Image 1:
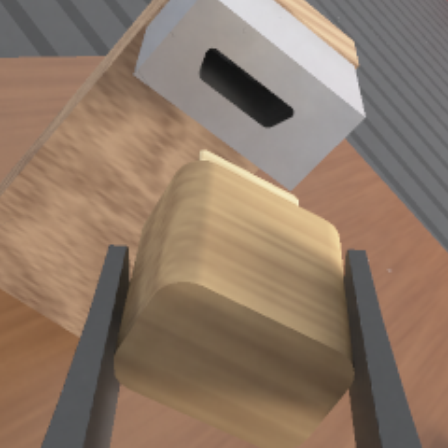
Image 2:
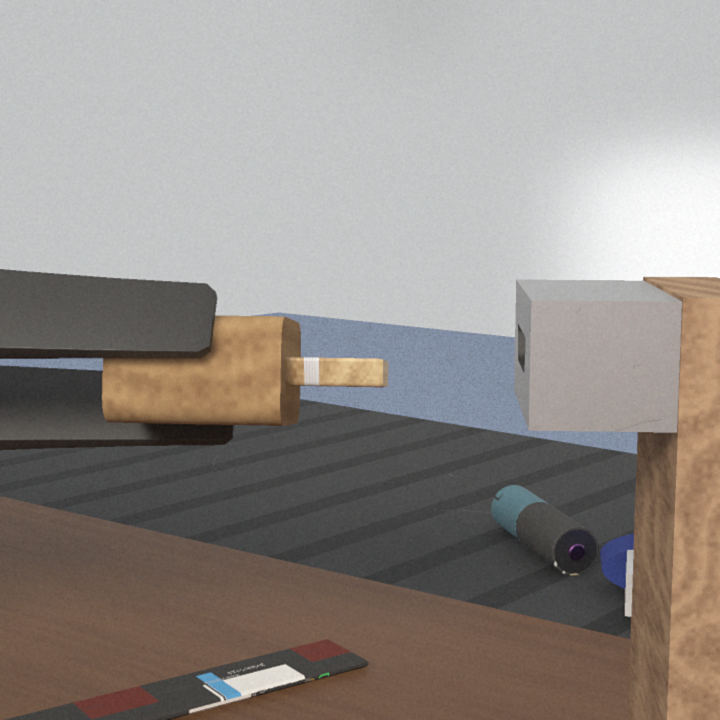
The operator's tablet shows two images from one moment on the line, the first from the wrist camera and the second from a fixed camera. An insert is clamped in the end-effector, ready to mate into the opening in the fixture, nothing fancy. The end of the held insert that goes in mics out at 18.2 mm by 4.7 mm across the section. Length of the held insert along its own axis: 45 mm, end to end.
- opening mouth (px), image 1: [243, 91]
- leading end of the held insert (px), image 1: [244, 183]
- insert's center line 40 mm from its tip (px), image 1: [235, 341]
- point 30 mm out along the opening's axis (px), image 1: [240, 174]
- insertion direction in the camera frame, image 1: [0.00, -0.49, 0.87]
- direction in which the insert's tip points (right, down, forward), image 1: [0.01, -0.48, 0.88]
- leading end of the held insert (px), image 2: [385, 373]
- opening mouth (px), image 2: [521, 348]
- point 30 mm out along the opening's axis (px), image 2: [347, 346]
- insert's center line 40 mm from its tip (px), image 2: [155, 369]
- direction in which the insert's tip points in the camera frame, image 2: [1.00, 0.02, -0.07]
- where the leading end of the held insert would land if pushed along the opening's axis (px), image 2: [522, 375]
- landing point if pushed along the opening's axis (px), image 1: [245, 119]
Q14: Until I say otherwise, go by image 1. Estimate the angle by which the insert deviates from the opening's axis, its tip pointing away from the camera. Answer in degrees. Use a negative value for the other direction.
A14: +1
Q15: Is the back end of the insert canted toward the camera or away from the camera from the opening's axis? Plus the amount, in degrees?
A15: toward, 1°
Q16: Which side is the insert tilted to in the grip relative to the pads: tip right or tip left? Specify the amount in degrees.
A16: right, 1°
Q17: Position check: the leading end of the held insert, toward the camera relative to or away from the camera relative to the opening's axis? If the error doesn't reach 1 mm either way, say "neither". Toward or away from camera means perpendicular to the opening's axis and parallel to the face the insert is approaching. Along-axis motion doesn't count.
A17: away
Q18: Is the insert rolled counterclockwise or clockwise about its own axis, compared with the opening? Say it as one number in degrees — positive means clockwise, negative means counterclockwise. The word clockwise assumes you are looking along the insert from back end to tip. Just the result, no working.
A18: -10
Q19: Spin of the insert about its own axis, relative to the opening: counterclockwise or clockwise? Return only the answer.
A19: counterclockwise
